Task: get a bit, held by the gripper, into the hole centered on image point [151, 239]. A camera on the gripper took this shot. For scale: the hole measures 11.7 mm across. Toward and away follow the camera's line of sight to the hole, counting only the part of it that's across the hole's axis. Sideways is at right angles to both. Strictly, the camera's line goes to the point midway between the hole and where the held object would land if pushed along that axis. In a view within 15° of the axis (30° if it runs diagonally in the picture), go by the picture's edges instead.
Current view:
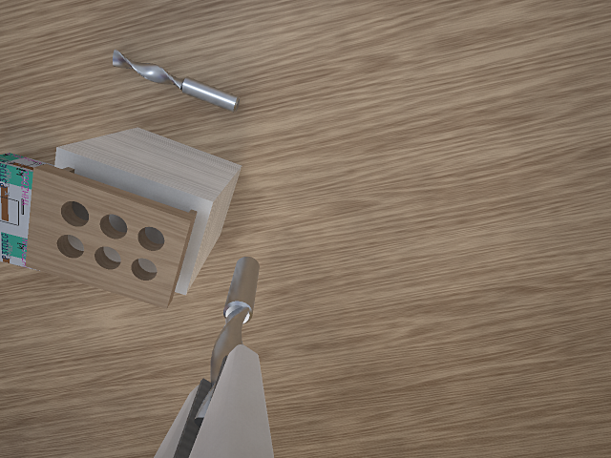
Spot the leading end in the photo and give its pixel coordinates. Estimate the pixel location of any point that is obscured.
(247, 265)

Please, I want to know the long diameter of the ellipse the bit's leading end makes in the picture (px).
19 px

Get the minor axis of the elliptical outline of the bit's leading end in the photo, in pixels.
16 px

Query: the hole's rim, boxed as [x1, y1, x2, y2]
[137, 226, 164, 250]

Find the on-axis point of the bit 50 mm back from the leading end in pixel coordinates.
(231, 344)

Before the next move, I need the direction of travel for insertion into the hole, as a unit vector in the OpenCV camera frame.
[0.00, -0.38, 0.92]

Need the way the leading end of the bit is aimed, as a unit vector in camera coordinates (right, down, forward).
[-0.05, -0.41, 0.91]

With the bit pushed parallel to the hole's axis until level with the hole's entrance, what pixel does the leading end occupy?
(248, 264)
